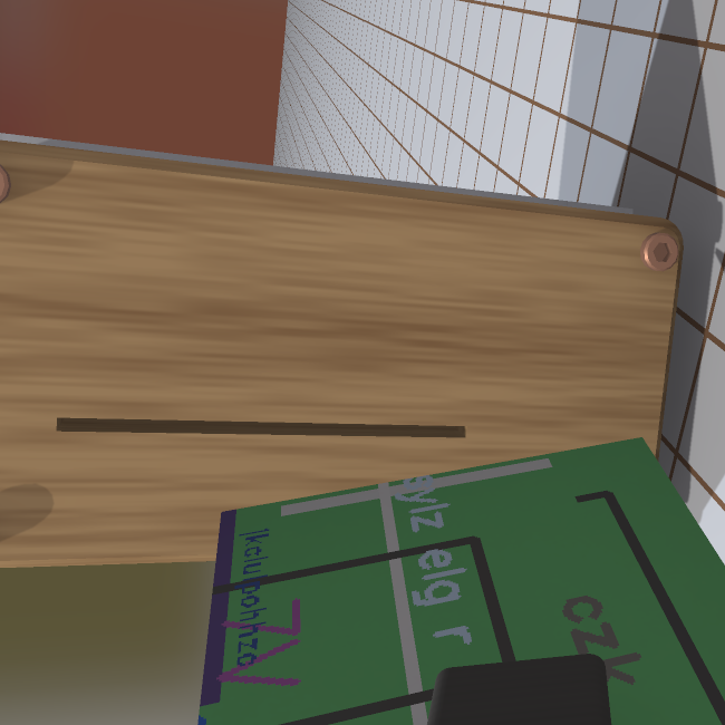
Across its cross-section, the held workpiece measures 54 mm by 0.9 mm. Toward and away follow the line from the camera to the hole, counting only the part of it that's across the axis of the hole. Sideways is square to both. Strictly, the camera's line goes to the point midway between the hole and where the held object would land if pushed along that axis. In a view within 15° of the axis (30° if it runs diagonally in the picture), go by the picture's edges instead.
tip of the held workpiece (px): [443, 474]
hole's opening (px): [277, 428]
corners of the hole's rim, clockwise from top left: [61, 417], [463, 426], [462, 437], [61, 431]
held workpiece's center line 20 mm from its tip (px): [470, 577]
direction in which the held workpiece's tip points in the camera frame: [-0.27, -0.40, 0.87]
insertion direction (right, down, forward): [-0.36, -0.12, 0.93]
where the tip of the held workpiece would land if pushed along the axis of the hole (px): [412, 435]
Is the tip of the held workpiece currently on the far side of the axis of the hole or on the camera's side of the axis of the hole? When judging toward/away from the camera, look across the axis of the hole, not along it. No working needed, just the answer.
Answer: far side
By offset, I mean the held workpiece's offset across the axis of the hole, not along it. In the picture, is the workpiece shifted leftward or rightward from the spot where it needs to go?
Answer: It's shifted rightward.
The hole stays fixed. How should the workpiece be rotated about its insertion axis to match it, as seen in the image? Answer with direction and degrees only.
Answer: clockwise 14 degrees
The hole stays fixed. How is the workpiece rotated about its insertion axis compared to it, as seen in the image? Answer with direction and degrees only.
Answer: counterclockwise 14 degrees
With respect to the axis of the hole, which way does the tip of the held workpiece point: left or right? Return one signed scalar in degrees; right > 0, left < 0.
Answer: 11
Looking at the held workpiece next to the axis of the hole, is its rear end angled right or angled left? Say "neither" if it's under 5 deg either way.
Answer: left
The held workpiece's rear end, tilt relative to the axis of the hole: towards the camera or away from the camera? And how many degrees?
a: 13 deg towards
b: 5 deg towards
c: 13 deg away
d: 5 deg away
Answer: c
